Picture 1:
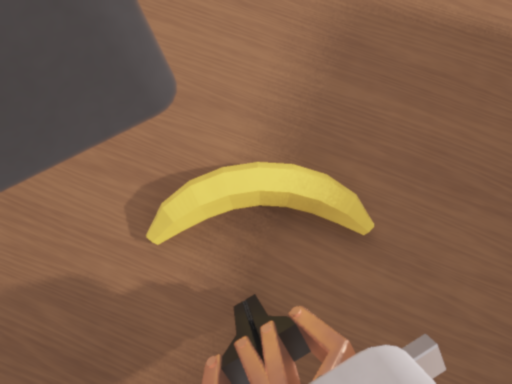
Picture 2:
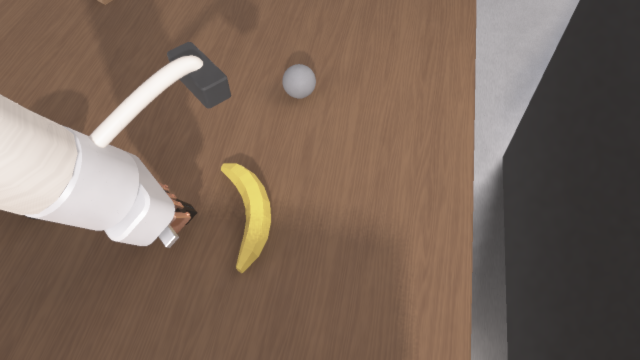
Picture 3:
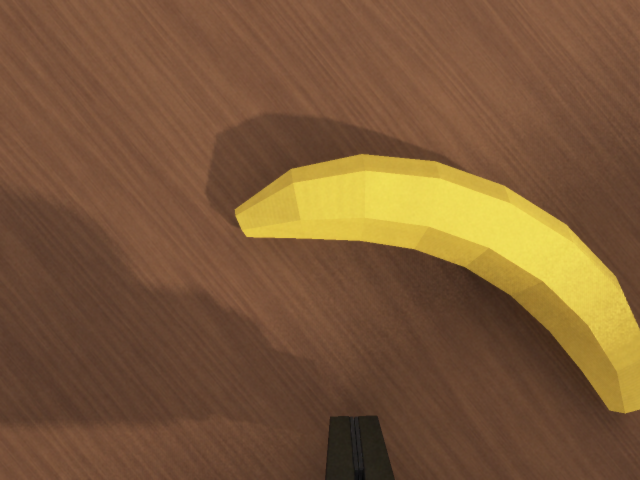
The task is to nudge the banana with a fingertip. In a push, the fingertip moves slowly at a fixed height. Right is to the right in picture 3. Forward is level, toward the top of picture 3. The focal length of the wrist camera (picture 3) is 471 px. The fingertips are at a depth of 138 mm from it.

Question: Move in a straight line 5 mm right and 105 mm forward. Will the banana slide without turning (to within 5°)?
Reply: No
